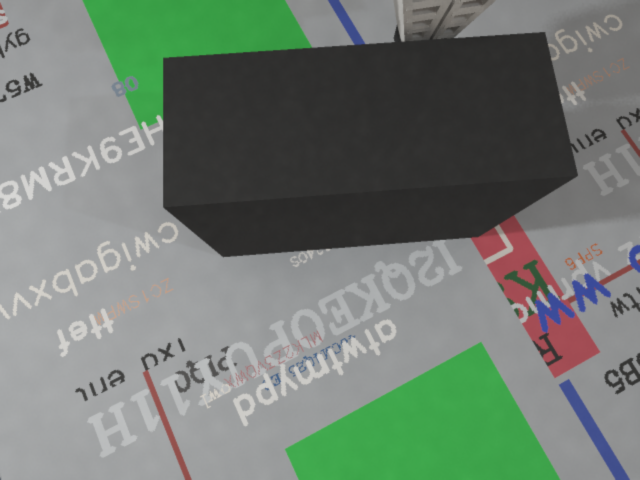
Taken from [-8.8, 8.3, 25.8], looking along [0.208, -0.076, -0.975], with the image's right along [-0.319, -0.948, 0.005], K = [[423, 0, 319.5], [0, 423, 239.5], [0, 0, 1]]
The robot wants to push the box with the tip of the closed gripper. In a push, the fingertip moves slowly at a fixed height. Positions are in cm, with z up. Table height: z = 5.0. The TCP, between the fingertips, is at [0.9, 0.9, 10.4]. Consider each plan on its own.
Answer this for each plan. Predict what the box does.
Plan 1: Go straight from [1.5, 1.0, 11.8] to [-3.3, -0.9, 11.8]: It slides, and turns clockwise by about 20° (seen from above).
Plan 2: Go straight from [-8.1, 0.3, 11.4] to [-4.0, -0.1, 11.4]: It slides, and turns counterclockwise by about 20° (seen from above).
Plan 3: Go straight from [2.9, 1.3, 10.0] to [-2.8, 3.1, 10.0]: It slides, and turns clockwise by about 15° (seen from above).
